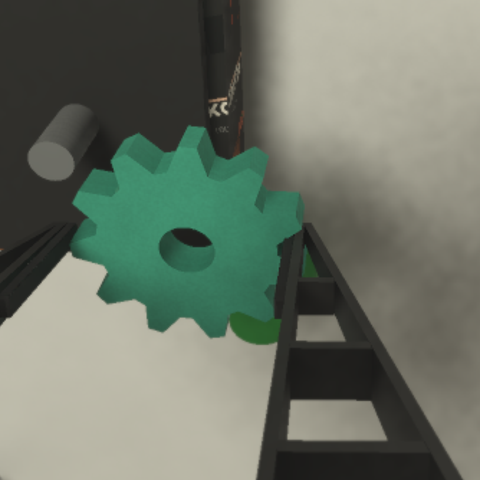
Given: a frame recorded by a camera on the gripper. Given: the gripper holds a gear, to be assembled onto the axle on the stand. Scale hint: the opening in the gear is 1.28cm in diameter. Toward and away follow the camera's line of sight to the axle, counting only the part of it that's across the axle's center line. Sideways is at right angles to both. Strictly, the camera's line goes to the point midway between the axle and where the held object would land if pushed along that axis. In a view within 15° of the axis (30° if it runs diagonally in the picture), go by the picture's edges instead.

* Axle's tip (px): [51, 161]
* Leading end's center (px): [195, 226]
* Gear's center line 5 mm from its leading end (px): [191, 238]
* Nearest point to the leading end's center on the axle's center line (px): [31, 189]
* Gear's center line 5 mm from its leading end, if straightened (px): [191, 239]

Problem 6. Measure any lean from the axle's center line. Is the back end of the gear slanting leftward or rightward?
It slants leftward.

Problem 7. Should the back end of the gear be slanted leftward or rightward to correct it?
It should be slanted rightward.

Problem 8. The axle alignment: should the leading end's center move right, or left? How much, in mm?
Left, 37.5 mm

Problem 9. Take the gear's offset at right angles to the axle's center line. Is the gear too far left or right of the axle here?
right
